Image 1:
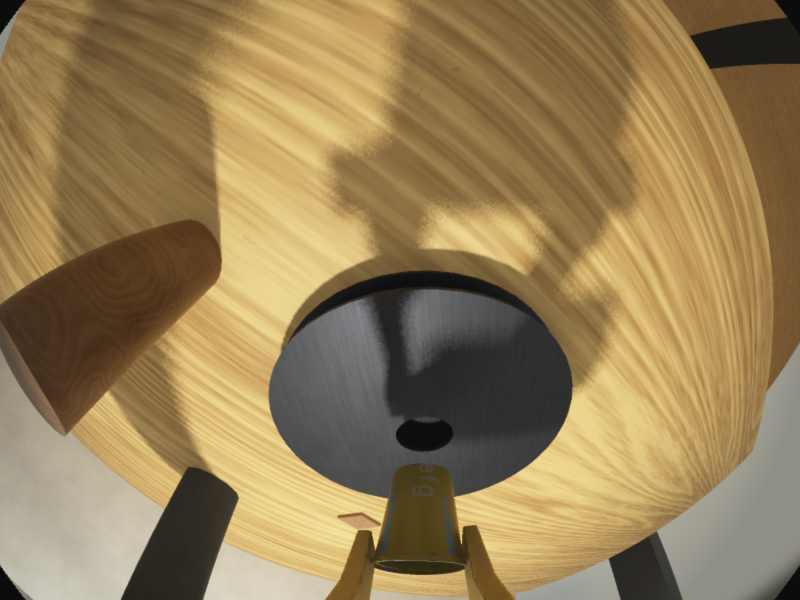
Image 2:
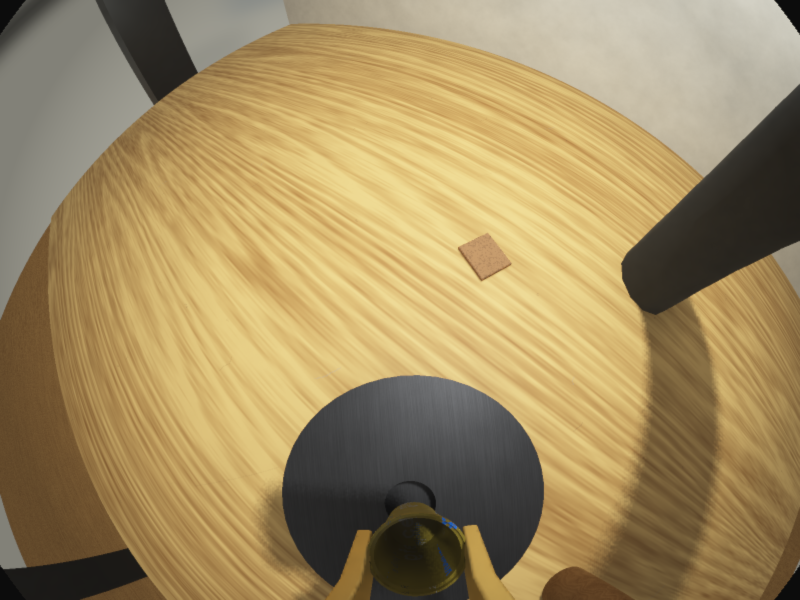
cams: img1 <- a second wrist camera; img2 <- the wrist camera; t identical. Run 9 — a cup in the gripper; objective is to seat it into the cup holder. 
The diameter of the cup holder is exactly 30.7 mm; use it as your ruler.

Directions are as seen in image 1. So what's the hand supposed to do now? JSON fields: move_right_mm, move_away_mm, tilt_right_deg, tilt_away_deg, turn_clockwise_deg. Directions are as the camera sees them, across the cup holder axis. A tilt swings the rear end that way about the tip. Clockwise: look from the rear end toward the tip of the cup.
{"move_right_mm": 1.7, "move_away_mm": 3.7, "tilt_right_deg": 3, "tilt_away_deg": -3, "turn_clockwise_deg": 0}
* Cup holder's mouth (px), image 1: (424, 435)
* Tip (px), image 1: (422, 476)
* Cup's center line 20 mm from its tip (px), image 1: (420, 515)
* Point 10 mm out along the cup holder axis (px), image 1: (425, 450)
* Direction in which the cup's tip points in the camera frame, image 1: [0.07, -0.48, 0.87]
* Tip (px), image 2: (413, 525)
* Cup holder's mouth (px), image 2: (410, 504)
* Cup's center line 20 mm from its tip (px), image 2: (415, 537)
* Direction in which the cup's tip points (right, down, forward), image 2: [0.00, 0.43, 0.90]
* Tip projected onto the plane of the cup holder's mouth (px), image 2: (413, 509)
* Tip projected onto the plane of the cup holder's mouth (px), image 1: (421, 431)
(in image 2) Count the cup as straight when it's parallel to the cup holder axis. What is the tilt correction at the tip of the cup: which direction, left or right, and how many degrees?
Right, 3°
